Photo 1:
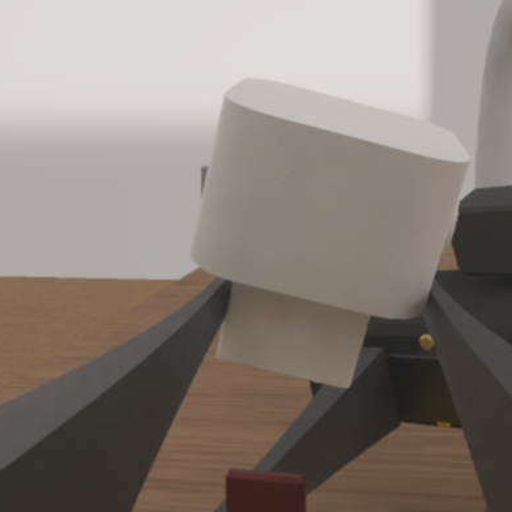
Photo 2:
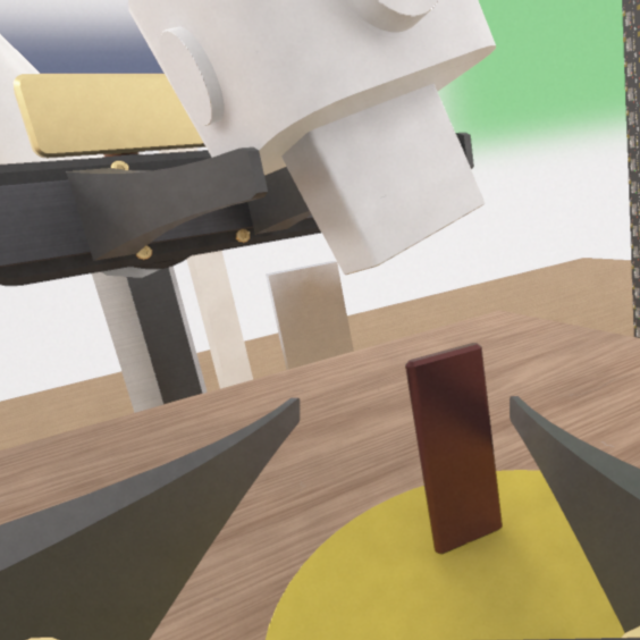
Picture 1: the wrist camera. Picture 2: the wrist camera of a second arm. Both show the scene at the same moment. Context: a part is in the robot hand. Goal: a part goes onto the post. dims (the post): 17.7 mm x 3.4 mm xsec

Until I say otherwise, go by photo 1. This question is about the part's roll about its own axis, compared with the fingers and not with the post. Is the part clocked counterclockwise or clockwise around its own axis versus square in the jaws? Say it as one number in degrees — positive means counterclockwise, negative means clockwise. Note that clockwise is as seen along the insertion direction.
-1

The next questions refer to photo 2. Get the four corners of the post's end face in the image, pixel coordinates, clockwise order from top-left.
(407, 360), (474, 342), (478, 343), (411, 362)

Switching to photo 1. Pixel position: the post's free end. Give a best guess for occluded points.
(265, 472)

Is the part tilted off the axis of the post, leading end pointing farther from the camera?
yes

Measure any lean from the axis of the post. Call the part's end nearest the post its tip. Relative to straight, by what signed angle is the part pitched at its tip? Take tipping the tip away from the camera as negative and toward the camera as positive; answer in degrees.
-11°

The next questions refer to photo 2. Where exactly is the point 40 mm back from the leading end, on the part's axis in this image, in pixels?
(312, 22)

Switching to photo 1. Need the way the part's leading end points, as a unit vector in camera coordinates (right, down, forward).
[-0.26, 0.93, 0.26]

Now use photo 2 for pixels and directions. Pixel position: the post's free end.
(443, 351)

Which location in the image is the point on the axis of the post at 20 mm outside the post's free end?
(430, 256)

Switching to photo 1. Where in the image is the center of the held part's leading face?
(285, 358)

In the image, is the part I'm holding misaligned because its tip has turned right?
No

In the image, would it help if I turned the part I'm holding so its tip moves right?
Yes

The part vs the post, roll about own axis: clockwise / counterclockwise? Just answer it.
counterclockwise

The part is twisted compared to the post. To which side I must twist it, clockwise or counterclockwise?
Clockwise

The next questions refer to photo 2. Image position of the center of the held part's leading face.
(416, 239)

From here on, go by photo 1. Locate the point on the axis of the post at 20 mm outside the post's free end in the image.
(263, 380)

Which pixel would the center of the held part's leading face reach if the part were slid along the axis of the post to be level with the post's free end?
(286, 467)

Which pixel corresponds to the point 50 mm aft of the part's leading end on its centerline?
(345, 131)

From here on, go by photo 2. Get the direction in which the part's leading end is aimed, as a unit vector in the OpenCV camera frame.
[0.43, 0.86, 0.27]

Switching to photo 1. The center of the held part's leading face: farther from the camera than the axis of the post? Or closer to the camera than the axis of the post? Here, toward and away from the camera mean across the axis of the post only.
farther

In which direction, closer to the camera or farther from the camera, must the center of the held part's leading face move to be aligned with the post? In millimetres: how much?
closer, 1.7 mm

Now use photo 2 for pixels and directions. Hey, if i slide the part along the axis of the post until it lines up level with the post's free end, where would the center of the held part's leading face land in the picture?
(433, 359)
